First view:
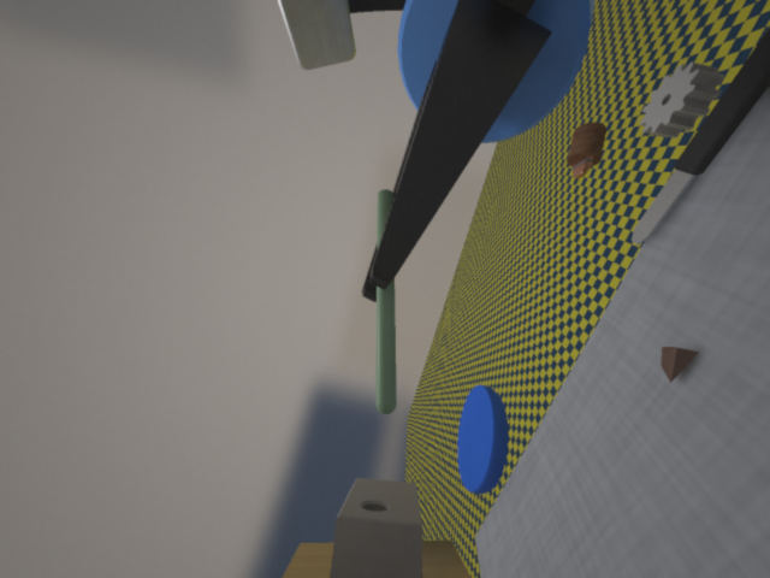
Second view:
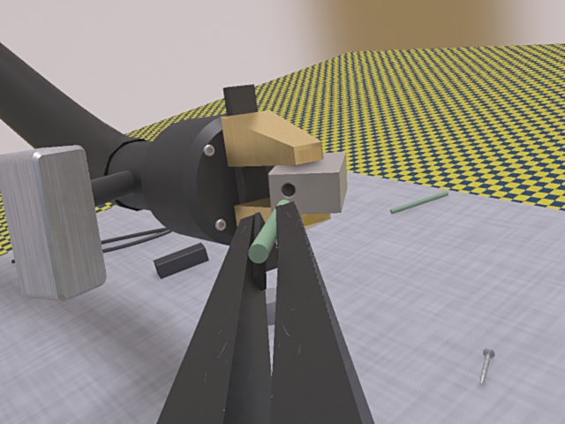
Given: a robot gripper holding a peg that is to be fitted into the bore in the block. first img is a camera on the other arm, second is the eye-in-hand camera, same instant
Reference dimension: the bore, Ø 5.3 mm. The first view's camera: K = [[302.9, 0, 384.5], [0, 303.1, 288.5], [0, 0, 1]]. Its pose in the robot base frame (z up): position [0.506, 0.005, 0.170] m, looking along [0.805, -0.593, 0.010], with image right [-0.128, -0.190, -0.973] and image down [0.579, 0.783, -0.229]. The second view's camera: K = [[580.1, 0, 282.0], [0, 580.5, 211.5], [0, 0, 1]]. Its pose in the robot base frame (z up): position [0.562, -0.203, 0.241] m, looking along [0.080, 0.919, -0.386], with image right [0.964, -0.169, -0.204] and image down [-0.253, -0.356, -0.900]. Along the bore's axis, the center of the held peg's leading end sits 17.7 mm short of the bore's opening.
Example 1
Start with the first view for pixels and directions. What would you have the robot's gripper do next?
Swing the peg's rear end 4.0 deg right and 3.6 deg towards the camera, pivoting on its tip. Move the peg 1.2 mm left and 1.5 mm towards the camera. Then guide it straight in.

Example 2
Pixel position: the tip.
(386, 414)

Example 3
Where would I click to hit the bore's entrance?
(374, 505)

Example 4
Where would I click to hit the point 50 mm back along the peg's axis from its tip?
(385, 230)

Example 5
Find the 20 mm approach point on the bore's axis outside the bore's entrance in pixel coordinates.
(381, 403)

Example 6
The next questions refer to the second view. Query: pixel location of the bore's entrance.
(288, 190)

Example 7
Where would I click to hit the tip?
(285, 205)

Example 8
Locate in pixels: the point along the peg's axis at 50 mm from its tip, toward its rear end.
(265, 240)

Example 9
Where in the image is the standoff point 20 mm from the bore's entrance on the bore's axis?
(279, 204)

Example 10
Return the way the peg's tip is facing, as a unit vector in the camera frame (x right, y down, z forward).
[0.11, -0.20, 0.97]

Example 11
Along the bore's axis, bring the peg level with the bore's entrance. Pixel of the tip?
(292, 193)

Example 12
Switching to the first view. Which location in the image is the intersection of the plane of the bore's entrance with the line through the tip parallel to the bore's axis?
(380, 503)

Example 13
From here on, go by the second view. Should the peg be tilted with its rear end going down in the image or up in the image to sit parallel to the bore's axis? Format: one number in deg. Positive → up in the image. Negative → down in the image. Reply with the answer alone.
-4.4

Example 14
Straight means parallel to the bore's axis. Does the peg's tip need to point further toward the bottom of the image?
No

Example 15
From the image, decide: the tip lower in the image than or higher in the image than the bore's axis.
Lower

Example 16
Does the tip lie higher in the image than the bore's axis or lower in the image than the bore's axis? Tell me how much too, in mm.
Lower, 1.0 mm
